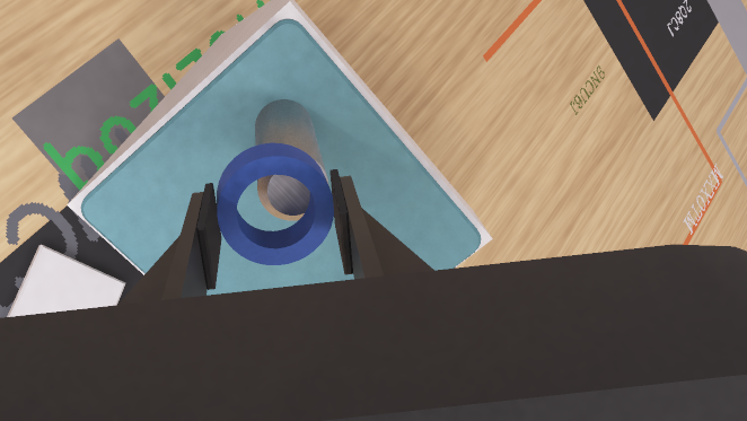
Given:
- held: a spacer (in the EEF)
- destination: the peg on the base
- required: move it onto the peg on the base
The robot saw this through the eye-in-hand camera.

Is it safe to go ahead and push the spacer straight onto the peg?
Not yet. Tilt the spacer's tail end 3 deg left, pivoting on its leading end. Move the spacer 4.3 mm right. Then guide it straight on.
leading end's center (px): [272, 196]
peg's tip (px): [293, 191]
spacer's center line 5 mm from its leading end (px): [274, 205]
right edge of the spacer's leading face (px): [327, 188]
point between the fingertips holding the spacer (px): [275, 204]
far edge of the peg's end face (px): [296, 215]
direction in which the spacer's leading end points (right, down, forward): [-0.12, -0.39, 0.91]
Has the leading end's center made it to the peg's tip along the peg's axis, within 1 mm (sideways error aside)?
yes
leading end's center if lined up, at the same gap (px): [293, 192]
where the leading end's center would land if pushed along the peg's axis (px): [272, 195]
